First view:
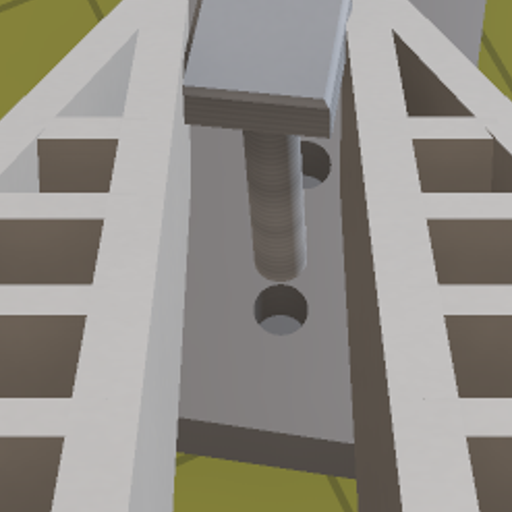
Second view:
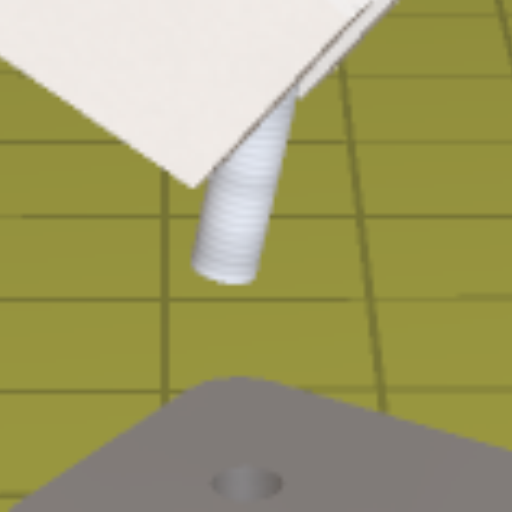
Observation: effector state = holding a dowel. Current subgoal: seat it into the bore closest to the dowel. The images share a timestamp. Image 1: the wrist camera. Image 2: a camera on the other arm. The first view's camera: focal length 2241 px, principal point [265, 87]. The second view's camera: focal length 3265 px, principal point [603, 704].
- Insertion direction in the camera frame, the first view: [0.00, 0.45, 0.89]
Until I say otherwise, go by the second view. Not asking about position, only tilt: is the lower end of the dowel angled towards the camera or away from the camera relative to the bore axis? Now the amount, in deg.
Away, 2.6 deg
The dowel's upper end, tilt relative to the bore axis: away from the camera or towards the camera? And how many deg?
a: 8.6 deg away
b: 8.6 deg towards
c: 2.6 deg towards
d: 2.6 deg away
c
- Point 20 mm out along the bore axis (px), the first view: [282, 219]
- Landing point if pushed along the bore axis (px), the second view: [226, 478]
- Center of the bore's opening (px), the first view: [280, 309]
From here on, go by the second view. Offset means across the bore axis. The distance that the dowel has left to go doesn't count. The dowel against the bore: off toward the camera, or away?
away
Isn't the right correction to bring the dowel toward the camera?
Yes
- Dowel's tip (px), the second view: [223, 267]
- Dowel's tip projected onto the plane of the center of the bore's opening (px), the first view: [279, 326]
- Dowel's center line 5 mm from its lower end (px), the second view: [238, 198]
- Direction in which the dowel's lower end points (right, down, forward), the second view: [-0.26, 0.81, 0.53]
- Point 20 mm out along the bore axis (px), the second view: [244, 205]
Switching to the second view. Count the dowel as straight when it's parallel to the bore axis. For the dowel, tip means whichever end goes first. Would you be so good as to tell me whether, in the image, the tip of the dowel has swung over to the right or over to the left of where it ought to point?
It has swung 12.2° over to the left.
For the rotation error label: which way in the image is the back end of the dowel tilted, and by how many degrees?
Right, 12.2°
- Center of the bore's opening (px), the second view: [247, 483]
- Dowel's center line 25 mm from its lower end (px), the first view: [266, 67]
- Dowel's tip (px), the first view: [280, 259]
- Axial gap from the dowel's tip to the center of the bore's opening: 15.4 mm
